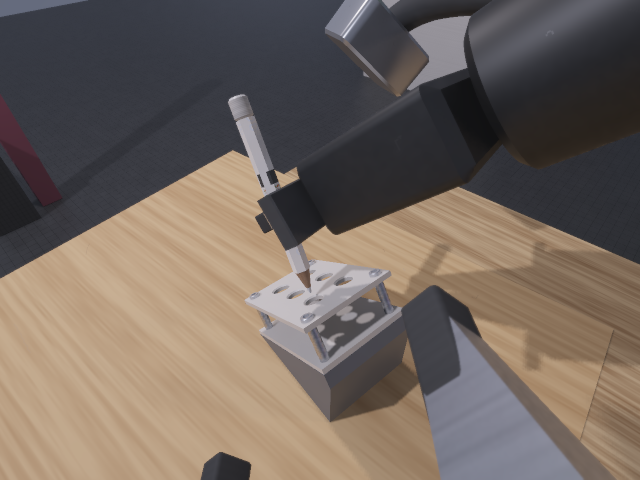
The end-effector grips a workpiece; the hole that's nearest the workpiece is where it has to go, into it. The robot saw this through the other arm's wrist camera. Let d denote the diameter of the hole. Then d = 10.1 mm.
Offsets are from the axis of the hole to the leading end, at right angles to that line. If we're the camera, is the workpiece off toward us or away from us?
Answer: away from us

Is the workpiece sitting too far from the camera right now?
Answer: Yes

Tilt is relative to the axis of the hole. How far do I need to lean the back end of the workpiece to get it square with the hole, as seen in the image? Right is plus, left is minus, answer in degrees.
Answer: -3°
